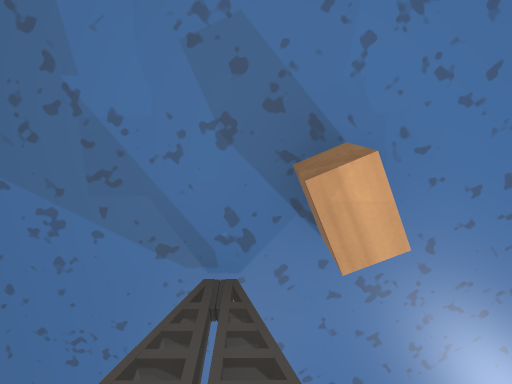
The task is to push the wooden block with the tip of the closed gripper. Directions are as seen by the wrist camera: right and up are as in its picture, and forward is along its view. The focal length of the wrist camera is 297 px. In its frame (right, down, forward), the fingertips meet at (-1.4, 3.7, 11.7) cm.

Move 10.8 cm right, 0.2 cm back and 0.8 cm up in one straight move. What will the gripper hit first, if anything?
Nothing
